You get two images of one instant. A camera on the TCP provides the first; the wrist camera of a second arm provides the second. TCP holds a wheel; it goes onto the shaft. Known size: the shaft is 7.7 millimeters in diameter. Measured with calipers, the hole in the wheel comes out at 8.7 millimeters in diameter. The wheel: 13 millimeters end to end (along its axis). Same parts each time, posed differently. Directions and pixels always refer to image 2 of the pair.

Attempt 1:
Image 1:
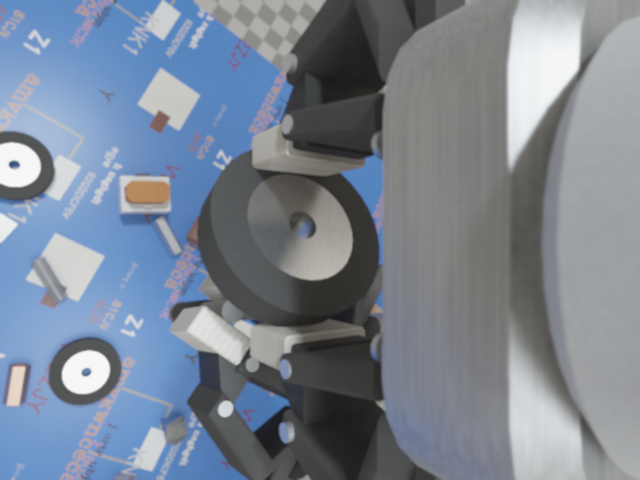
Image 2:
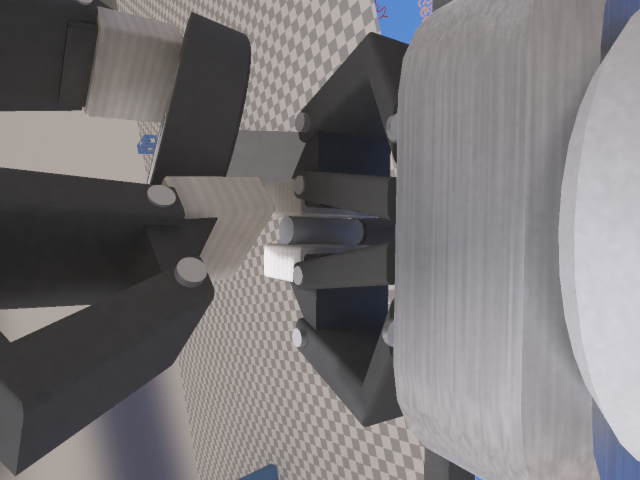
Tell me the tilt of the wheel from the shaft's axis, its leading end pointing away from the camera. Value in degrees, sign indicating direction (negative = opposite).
-13
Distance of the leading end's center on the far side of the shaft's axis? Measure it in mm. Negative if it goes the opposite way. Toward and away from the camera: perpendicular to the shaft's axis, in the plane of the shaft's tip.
7.1
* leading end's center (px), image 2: (216, 144)
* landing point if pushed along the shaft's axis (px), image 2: (279, 153)

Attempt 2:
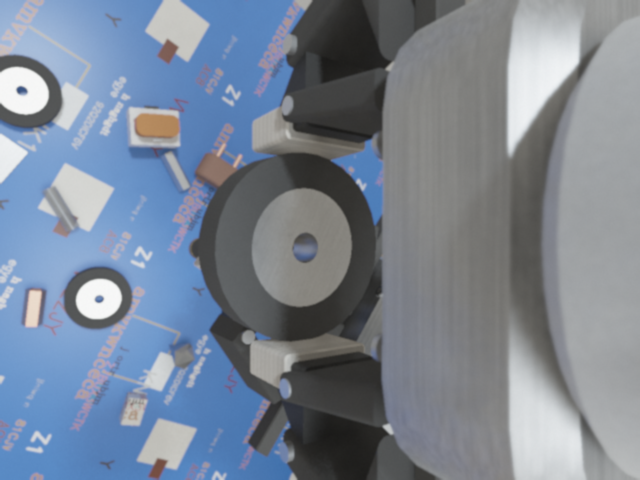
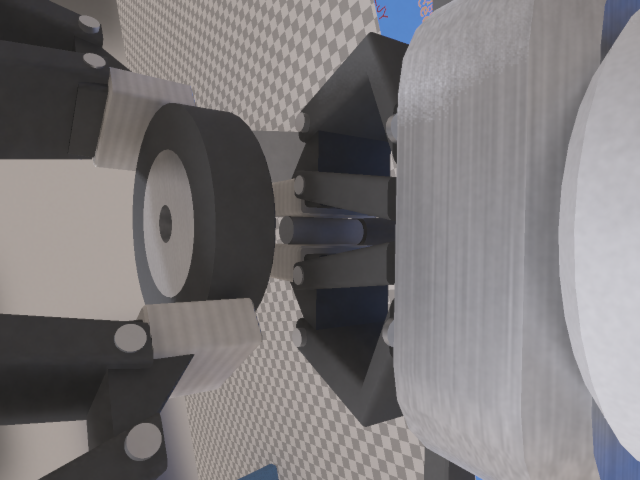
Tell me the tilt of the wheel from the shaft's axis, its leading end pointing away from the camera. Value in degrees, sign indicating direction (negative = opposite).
3
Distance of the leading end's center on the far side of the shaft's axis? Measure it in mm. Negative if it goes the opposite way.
0.9
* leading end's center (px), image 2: (219, 223)
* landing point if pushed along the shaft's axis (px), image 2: (284, 226)
